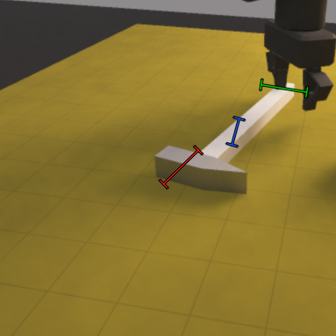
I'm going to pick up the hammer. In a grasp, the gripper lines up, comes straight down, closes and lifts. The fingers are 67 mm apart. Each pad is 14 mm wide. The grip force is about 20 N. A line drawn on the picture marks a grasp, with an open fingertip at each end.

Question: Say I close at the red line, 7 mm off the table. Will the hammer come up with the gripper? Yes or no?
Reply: Yes
